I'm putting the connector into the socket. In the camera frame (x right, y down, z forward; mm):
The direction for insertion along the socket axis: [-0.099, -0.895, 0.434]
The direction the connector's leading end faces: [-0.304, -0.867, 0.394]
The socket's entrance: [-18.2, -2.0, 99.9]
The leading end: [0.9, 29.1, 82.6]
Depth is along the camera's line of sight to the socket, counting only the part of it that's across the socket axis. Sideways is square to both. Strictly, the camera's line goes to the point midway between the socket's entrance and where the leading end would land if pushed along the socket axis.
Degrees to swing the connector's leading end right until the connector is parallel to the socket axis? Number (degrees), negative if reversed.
12

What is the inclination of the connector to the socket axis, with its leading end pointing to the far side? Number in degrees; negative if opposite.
-1

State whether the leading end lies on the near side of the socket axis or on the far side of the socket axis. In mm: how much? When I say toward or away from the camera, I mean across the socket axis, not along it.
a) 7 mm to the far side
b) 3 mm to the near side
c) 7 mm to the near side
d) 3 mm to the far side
b

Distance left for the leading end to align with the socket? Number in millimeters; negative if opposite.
15
